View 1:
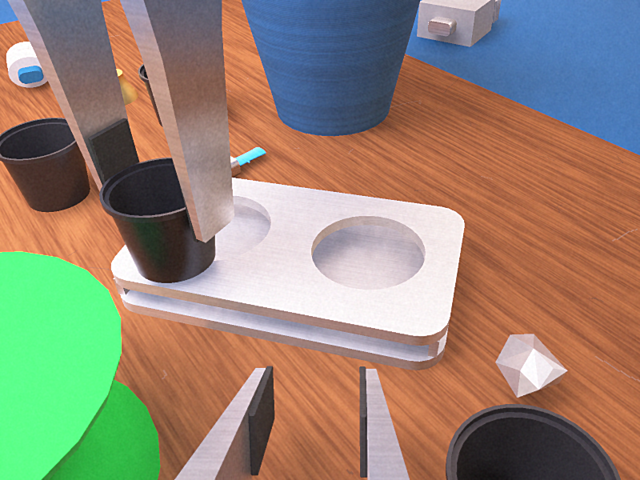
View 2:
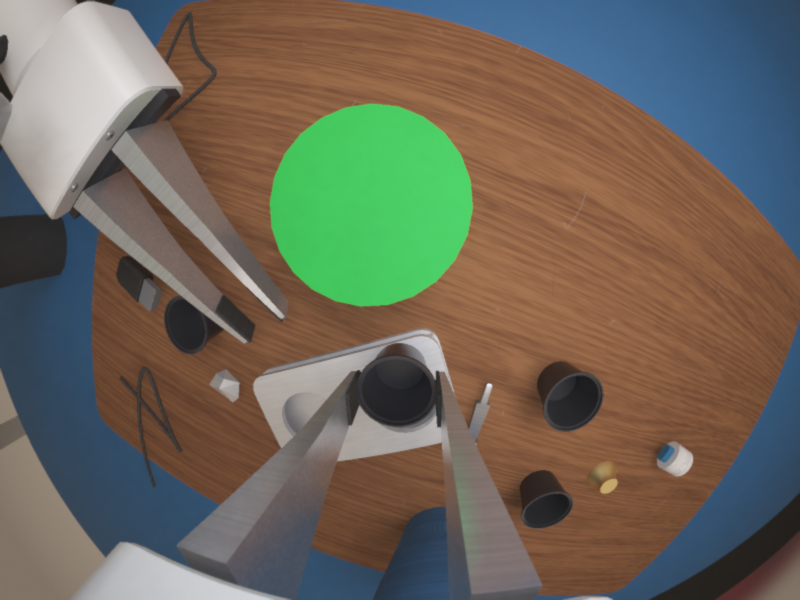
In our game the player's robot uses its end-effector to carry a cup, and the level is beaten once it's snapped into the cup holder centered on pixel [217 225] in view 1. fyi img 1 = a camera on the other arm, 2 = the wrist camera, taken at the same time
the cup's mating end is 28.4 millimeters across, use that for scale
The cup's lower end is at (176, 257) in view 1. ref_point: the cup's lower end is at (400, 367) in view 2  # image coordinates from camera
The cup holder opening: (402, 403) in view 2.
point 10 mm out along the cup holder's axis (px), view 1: (213, 204)
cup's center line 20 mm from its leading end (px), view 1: (165, 211)
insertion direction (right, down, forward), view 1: [0.03, 0.77, 0.63]
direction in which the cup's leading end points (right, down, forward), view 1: [0.04, 0.80, 0.60]
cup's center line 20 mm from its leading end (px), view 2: (397, 383)
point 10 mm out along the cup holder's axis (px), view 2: (401, 411)
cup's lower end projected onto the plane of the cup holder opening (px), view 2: (400, 365)
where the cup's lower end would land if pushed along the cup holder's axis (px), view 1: (177, 260)
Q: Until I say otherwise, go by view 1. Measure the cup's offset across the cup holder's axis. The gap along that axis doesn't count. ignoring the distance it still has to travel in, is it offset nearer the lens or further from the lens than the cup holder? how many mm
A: nearer the lens, 16 mm
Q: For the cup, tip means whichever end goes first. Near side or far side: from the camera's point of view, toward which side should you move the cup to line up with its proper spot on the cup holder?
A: Far side
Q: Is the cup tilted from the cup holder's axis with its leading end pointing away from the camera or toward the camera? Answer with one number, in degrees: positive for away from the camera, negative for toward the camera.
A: -2.6
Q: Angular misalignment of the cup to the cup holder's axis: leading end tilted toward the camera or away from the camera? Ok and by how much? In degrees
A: 2.6 degrees toward
